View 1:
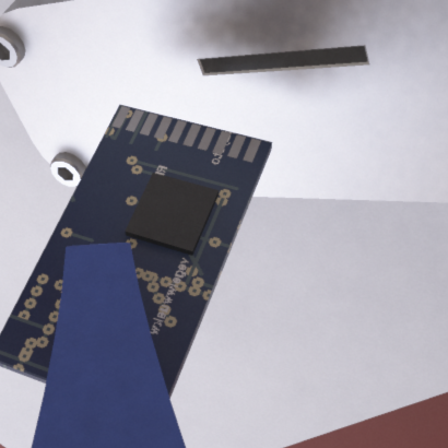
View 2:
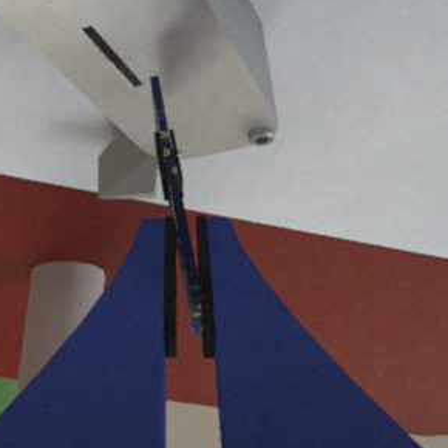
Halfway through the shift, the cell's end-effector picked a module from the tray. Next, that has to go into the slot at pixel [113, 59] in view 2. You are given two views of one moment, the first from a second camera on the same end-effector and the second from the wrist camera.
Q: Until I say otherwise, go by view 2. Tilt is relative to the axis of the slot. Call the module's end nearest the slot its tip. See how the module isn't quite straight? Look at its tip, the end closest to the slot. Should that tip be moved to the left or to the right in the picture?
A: Right
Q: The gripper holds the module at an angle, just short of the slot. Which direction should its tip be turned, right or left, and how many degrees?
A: Right, 8 degrees
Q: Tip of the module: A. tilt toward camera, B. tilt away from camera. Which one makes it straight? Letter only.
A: A
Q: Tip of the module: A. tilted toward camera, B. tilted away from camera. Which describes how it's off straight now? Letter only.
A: B
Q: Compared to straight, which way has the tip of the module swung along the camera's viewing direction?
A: Away from the camera
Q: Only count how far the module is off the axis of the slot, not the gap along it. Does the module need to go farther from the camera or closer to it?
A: Closer to the camera, by 7.3 mm.
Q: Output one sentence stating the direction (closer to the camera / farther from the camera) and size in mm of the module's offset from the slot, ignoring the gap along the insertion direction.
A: The module is 7.3 mm farther from the camera.
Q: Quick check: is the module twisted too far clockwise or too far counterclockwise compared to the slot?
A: clockwise
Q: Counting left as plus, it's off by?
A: -8.9 mm
